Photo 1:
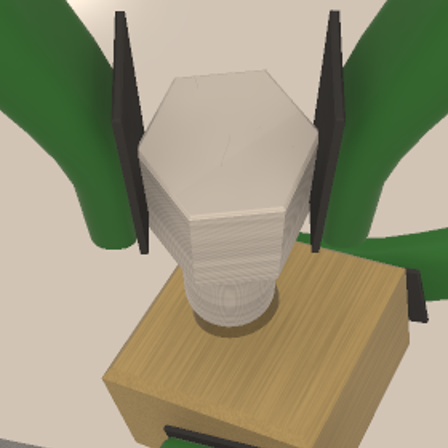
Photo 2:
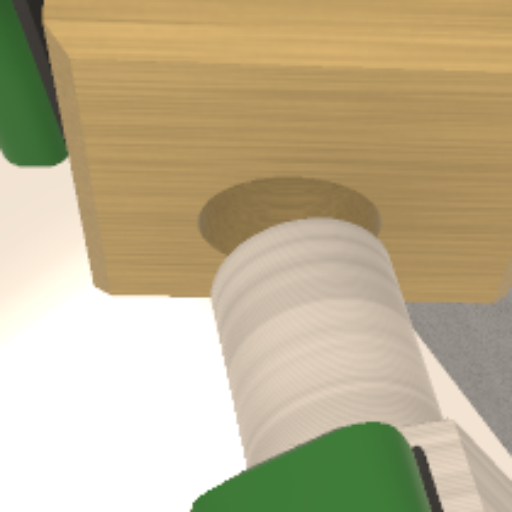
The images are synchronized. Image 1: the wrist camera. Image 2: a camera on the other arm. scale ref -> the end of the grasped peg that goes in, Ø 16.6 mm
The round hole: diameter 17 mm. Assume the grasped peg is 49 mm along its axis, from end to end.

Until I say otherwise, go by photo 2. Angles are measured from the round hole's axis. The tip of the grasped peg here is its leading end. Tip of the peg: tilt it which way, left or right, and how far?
11° to the right

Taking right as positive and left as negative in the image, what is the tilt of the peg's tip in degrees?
-11°

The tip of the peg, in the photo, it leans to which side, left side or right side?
left

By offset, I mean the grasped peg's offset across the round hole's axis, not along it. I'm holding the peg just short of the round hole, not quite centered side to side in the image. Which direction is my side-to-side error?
Rightward.

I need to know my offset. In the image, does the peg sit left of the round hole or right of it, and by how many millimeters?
Right of it, 1 mm

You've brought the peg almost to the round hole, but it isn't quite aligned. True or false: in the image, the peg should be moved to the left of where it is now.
True

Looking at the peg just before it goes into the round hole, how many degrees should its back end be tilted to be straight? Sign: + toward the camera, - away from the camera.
-17°

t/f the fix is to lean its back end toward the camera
false
